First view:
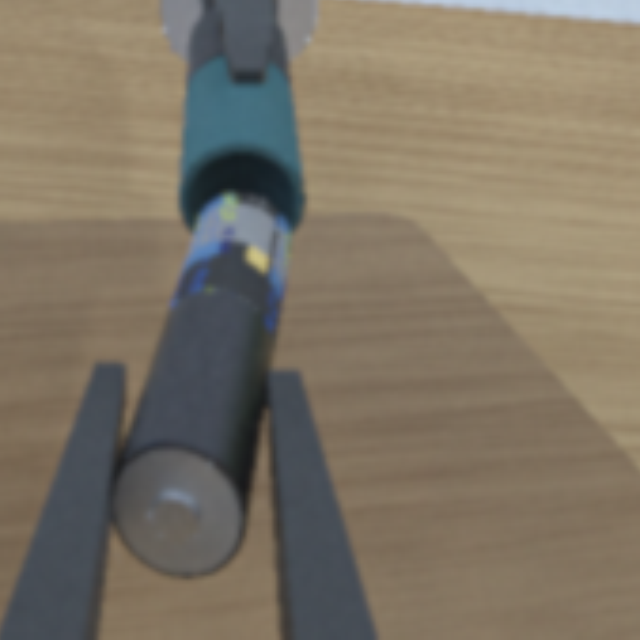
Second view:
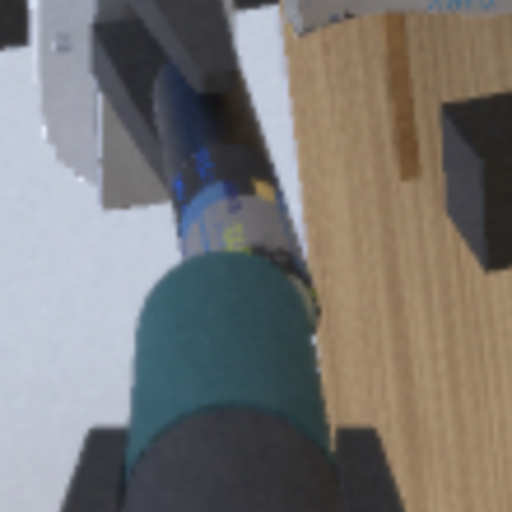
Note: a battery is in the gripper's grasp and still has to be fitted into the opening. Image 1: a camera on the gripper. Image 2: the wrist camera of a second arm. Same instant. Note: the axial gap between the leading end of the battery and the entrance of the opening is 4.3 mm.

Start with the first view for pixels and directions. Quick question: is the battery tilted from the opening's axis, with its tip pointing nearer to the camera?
No
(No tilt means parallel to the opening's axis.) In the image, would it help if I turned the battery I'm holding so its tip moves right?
No
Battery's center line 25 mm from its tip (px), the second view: (231, 215)
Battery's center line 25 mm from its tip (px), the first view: (223, 320)
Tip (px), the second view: (258, 321)
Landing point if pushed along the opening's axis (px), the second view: (260, 337)
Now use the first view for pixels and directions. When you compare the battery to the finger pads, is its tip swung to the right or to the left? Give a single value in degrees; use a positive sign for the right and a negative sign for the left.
+9
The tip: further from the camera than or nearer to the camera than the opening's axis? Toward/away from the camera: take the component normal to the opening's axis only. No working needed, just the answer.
Further
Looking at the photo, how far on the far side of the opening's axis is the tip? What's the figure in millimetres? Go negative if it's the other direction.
+5.1
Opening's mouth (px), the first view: (242, 201)
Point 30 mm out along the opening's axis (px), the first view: (245, 315)
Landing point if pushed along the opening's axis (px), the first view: (243, 225)
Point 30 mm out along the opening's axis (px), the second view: (219, 234)
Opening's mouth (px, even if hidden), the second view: (223, 337)
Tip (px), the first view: (243, 240)
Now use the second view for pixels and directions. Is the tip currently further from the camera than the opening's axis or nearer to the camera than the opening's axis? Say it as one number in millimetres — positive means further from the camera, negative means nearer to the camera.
+0.6
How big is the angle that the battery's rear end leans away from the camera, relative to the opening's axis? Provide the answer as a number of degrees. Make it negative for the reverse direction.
-9
